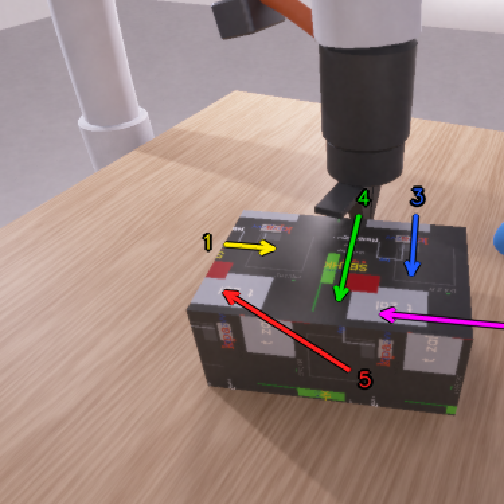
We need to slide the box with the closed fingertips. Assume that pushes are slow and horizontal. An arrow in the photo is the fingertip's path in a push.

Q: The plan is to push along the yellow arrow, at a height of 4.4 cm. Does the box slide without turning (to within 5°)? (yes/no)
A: no

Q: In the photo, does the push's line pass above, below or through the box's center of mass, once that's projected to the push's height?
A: Above it

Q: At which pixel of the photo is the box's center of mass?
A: (340, 304)

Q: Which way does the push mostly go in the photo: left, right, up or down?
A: right

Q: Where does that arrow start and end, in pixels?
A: From (226, 244) to (272, 248)
